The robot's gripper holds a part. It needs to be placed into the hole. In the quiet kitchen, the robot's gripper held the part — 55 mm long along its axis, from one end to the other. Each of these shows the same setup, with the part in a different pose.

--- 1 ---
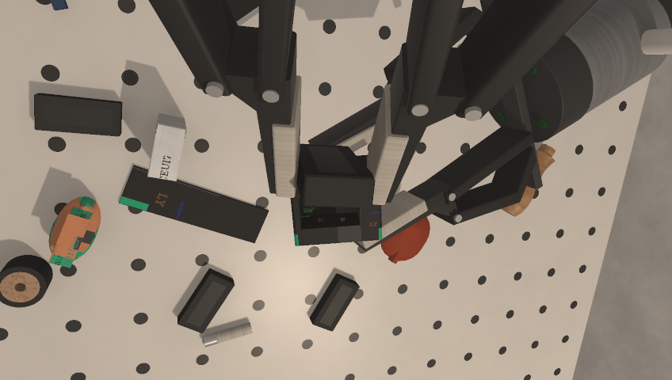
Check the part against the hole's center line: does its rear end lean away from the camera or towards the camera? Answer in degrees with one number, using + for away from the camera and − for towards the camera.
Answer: 0
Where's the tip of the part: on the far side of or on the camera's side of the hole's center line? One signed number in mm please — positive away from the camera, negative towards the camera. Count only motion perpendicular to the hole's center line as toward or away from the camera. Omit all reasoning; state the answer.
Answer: -29
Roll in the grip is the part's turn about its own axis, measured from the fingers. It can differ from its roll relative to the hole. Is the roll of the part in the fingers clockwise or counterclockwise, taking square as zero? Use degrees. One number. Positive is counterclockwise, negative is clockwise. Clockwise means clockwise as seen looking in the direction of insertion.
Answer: 0
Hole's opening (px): (329, 212)

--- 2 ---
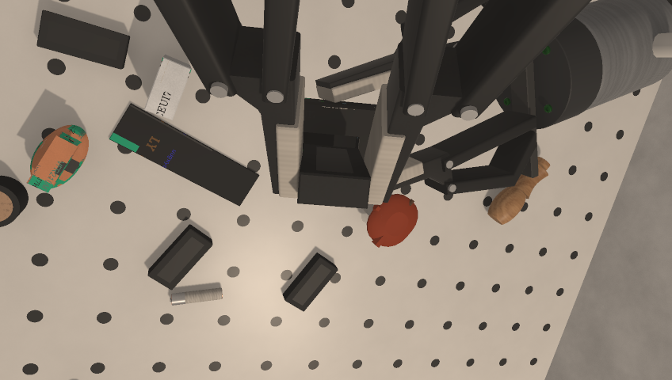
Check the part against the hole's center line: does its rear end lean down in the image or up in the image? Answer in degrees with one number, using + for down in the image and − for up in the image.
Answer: 0
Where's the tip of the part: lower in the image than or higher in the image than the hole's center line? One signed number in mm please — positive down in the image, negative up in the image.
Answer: 2
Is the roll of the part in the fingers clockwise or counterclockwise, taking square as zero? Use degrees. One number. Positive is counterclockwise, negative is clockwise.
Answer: 0
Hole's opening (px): (327, 150)

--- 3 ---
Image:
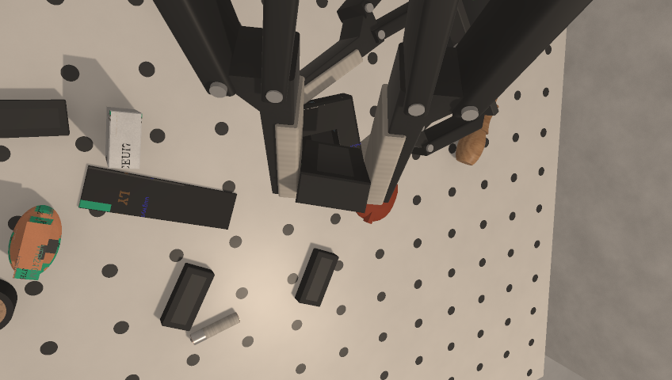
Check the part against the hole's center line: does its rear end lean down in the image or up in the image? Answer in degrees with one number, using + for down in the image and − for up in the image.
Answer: 2
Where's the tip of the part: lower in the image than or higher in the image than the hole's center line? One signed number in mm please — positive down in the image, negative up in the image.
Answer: -1
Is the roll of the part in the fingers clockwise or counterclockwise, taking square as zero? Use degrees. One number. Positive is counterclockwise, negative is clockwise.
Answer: -5
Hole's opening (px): (311, 151)

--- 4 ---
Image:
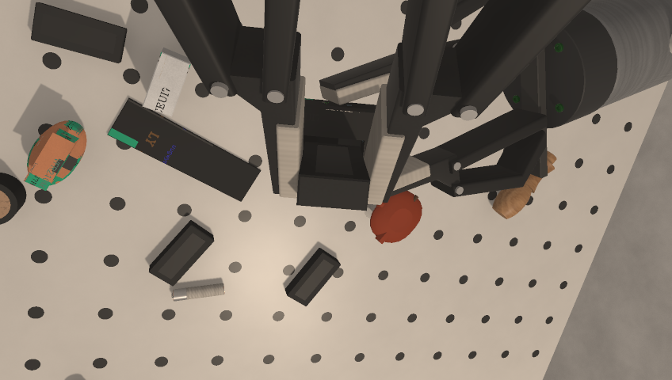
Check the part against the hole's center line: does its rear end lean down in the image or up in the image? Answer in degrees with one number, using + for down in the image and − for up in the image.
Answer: 0
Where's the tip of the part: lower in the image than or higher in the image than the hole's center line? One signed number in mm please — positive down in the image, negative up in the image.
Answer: 0
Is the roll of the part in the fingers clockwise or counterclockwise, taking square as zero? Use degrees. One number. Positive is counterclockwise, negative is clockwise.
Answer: 0
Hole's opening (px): (331, 154)

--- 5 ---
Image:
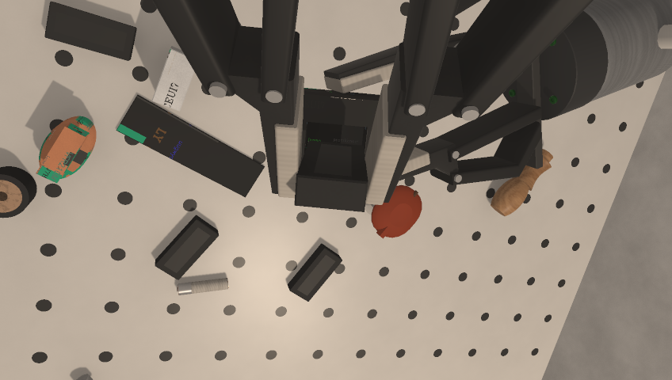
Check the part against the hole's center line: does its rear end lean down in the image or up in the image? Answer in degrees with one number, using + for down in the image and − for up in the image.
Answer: 2
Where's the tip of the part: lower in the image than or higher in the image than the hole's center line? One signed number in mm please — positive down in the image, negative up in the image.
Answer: 4
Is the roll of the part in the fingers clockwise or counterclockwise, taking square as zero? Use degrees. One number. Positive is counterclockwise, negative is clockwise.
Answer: 0
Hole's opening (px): (335, 140)

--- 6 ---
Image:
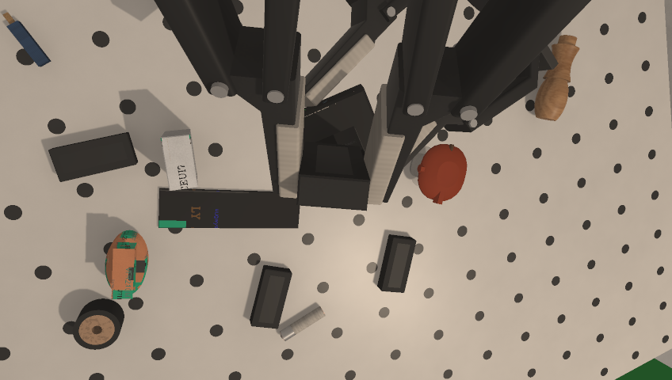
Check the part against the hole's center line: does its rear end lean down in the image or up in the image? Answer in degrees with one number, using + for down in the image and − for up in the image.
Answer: 0
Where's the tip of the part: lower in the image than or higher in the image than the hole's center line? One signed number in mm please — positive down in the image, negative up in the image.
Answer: 0
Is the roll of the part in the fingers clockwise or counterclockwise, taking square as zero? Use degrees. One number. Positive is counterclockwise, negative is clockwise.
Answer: 0
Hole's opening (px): (331, 154)

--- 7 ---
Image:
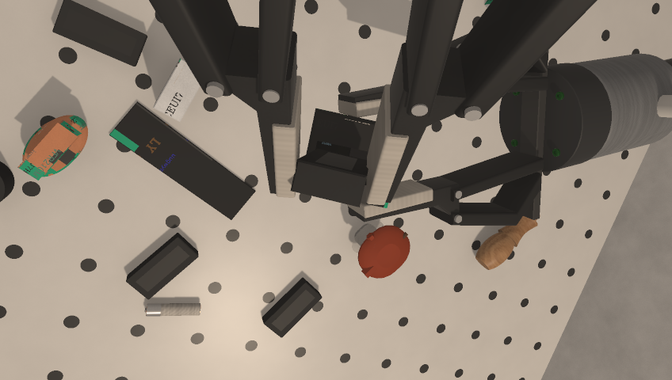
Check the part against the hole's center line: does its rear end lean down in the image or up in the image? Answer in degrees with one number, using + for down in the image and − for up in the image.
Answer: -2
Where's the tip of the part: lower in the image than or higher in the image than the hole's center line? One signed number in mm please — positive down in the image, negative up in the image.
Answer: 0
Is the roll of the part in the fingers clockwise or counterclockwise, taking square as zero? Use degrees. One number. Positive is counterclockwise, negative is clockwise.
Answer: -8
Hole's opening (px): (344, 163)

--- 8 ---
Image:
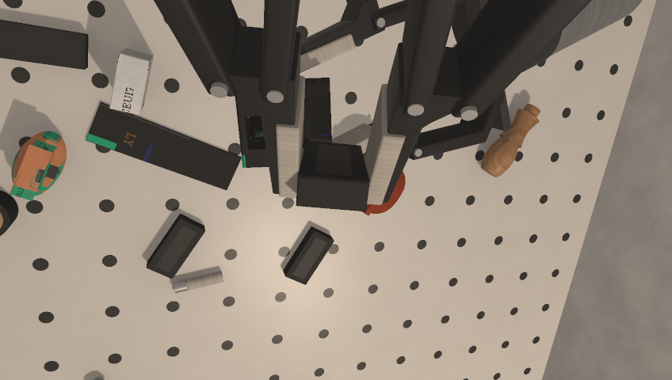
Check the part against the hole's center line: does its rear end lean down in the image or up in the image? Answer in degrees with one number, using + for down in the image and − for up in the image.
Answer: -1
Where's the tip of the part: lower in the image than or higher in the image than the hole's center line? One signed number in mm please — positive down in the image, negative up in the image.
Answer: 8
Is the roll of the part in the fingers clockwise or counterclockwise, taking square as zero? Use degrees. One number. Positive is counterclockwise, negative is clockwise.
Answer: 0
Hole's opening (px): (277, 132)
